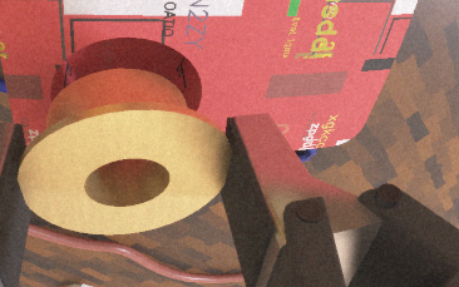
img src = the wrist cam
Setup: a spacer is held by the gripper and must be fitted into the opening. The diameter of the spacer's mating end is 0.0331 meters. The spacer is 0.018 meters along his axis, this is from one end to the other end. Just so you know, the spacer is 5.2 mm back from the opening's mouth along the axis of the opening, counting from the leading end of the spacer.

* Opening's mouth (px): (126, 98)
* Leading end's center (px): (117, 121)
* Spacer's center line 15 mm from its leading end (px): (125, 172)
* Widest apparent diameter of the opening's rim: 151 px
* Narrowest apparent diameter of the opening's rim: 108 px
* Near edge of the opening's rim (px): (126, 37)
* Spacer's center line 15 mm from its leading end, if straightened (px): (117, 173)
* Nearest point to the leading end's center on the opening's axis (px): (126, 113)

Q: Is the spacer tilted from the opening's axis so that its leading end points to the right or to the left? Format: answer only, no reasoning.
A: Left

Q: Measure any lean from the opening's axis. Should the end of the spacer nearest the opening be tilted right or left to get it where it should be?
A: right

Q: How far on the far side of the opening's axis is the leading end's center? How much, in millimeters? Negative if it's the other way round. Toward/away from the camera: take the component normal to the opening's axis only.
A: 2.7
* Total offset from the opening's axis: 3.5 mm
